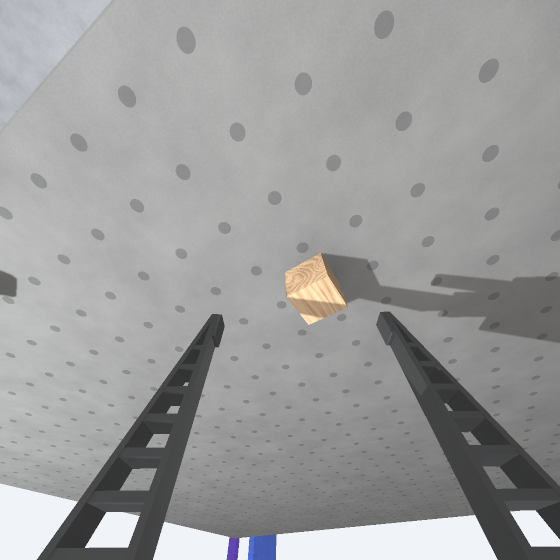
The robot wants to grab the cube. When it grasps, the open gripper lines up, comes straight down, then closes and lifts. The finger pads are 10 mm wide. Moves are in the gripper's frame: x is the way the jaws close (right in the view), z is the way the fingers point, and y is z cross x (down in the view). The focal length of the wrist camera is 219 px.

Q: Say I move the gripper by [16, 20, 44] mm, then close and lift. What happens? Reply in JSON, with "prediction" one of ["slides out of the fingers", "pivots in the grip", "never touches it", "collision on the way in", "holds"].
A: {"prediction": "slides out of the fingers"}

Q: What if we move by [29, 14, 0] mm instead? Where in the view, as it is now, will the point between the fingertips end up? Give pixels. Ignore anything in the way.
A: [347, 335]

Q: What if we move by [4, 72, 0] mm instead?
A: [302, 387]

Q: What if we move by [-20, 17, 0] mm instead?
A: [266, 339]

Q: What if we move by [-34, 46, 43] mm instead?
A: [254, 323]
